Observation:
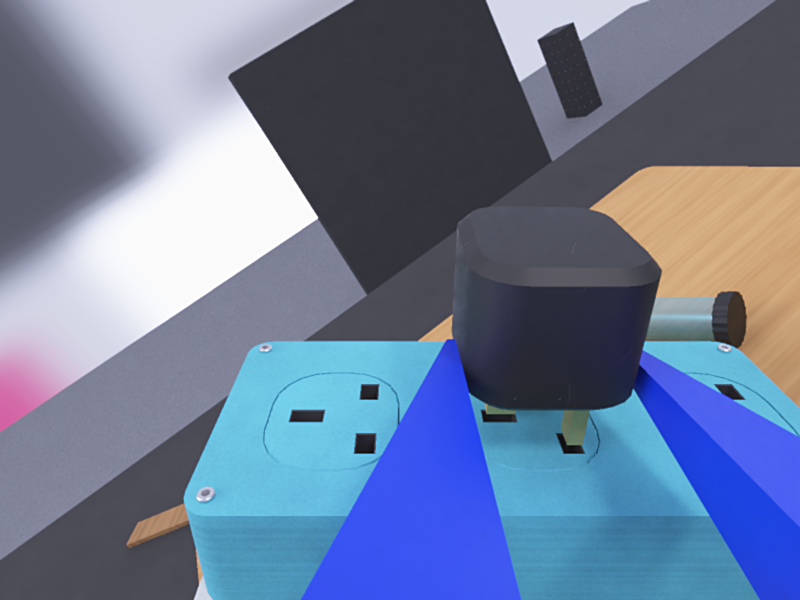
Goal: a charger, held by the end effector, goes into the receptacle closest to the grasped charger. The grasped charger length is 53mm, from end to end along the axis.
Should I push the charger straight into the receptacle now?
Yes. It's lined up and straight, so slide it straight in.

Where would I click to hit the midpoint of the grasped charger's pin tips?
(526, 410)

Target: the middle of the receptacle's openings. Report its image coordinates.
(525, 415)

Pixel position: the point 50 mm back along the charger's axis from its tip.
(549, 243)

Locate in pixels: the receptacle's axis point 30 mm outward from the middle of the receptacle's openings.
(537, 323)

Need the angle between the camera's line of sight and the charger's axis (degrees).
52°

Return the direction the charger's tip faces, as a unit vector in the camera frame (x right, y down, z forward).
[0.00, 0.89, 0.46]

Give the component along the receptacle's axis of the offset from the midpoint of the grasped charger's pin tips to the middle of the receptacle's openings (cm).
0.16 cm

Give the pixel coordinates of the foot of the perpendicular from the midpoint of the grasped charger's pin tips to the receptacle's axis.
(526, 411)

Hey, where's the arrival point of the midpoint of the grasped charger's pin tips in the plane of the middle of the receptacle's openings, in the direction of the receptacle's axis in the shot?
(525, 415)
